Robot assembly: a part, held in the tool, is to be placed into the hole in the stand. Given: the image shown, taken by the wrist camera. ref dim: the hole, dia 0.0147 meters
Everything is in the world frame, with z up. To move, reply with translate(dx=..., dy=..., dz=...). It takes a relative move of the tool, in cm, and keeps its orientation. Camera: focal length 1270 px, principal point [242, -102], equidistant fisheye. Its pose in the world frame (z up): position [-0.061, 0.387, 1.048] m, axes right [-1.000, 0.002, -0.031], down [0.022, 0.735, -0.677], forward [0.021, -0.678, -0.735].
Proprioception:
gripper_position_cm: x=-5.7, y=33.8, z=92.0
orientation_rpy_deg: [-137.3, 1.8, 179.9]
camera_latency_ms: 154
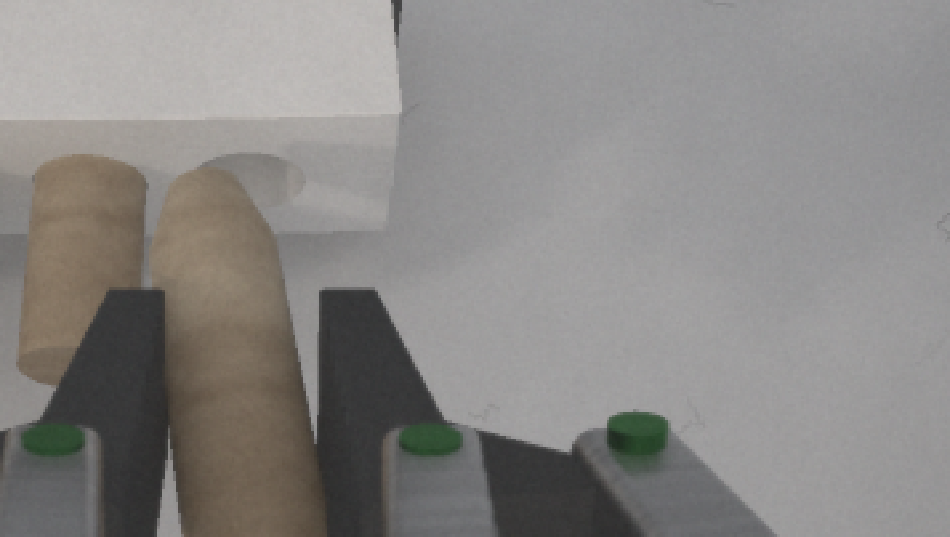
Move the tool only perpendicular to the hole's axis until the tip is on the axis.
translate(dx=-0.5, dy=0.0, dz=-1.2)

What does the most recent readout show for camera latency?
154 ms

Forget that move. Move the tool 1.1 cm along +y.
translate(dx=0.0, dy=1.1, dz=0.0)
